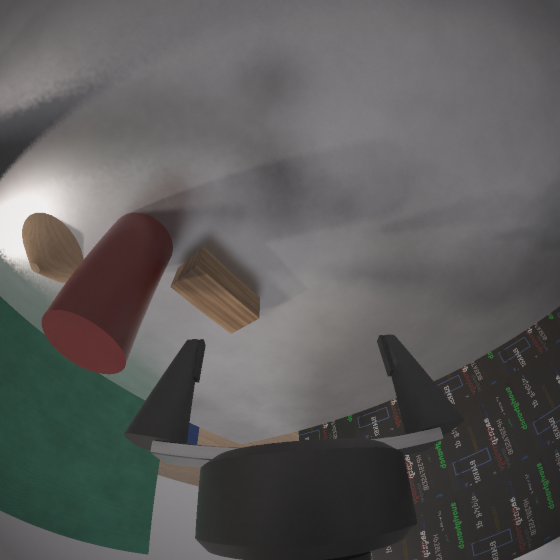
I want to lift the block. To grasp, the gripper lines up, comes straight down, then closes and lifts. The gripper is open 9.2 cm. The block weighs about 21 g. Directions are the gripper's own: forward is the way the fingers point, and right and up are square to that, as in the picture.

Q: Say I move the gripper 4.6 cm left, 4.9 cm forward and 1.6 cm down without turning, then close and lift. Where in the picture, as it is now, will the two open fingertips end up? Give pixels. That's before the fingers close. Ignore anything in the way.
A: [158, 300] and [287, 299]

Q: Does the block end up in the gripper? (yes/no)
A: yes

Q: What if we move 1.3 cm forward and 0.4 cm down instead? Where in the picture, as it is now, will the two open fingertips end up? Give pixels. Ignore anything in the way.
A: [209, 329] and [370, 325]

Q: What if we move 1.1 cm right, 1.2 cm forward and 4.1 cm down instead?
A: [235, 366] and [372, 361]
